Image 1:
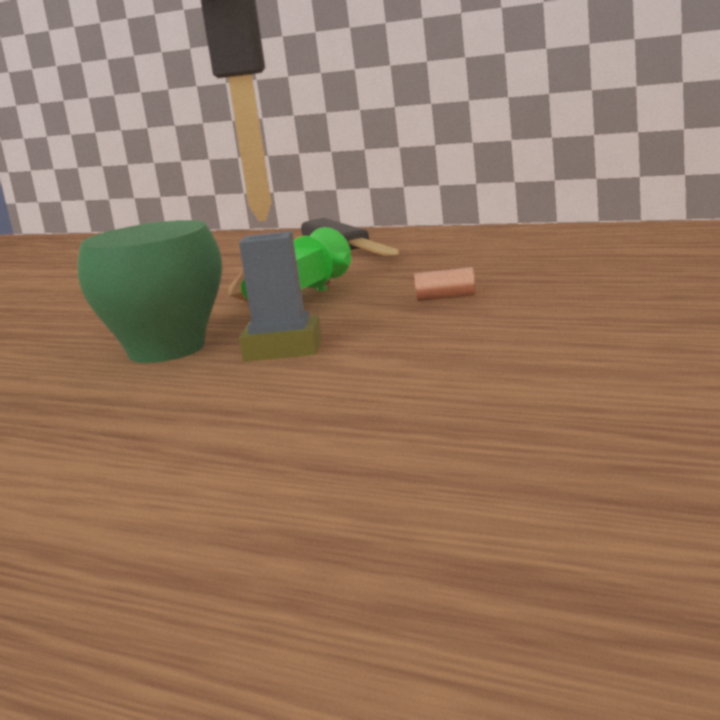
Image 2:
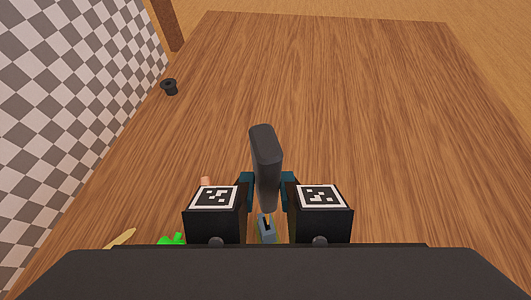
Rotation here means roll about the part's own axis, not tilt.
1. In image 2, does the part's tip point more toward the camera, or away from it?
away
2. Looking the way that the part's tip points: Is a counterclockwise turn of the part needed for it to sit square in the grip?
no
